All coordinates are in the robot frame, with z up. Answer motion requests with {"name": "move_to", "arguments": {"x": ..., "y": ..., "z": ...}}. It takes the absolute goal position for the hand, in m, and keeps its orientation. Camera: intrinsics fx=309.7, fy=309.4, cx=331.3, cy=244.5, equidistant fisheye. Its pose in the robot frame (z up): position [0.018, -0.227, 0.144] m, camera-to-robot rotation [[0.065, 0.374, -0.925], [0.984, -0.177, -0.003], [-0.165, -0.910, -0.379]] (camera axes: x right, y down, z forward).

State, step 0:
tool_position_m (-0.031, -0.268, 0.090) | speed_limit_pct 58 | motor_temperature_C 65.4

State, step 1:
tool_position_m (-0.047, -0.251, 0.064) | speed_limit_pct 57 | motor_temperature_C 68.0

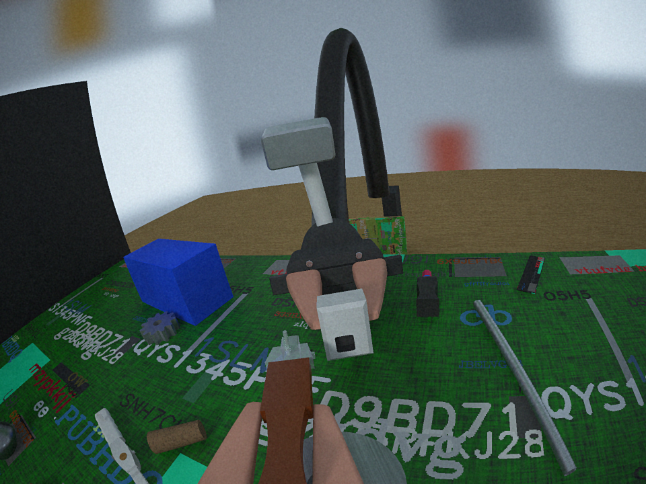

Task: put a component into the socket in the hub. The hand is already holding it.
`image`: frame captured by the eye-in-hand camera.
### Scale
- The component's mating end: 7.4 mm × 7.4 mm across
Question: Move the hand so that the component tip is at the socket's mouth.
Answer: {"name": "move_to", "arguments": {"x": -0.046, "y": -0.228, "z": 0.059}}

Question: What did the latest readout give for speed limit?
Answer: 57%

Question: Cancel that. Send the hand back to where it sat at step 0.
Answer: {"name": "move_to", "arguments": {"x": -0.031, "y": -0.268, "z": 0.090}}
